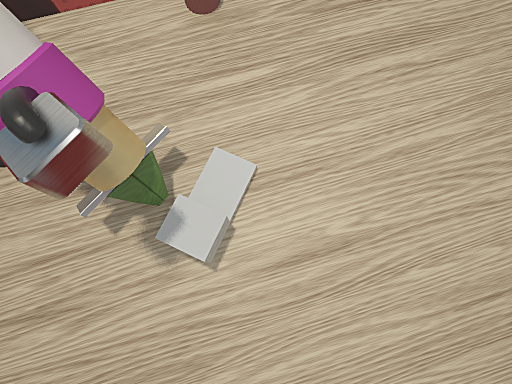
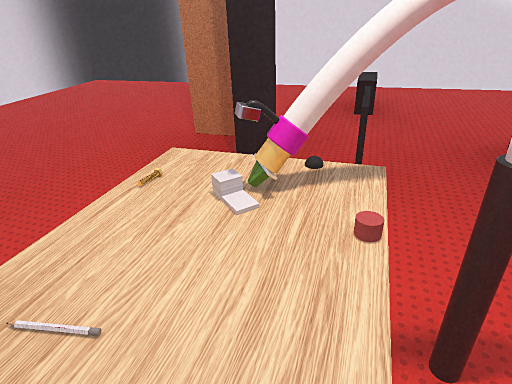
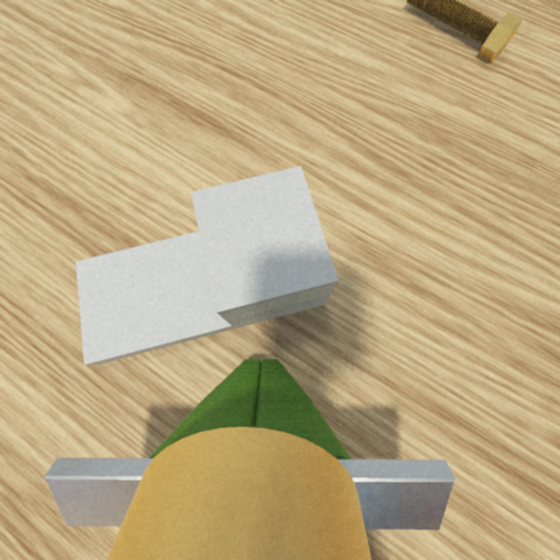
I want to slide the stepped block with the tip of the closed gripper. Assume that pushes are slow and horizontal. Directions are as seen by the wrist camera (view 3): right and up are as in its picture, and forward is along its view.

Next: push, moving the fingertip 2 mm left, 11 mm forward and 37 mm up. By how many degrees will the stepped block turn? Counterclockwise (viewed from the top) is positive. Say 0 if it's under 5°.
9
